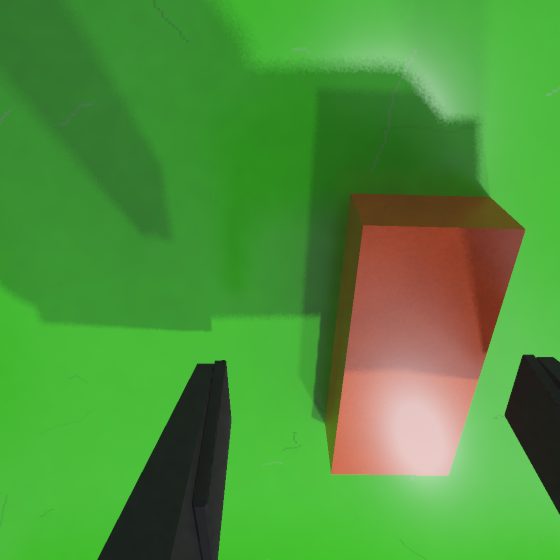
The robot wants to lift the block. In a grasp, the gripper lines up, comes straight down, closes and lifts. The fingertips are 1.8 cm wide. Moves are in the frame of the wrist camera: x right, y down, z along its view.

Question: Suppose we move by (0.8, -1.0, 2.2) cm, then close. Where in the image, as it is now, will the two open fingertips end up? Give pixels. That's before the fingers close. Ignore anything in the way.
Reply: (267, 334) and (501, 330)

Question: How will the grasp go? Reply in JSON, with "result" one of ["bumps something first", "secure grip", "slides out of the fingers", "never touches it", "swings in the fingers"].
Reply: {"result": "secure grip"}

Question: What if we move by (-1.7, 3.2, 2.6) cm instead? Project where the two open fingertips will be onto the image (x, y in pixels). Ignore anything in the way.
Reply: (175, 484) and (402, 480)

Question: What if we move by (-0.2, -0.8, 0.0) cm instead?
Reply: (220, 353) and (503, 348)

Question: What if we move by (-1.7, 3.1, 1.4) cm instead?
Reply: (167, 502) and (418, 497)
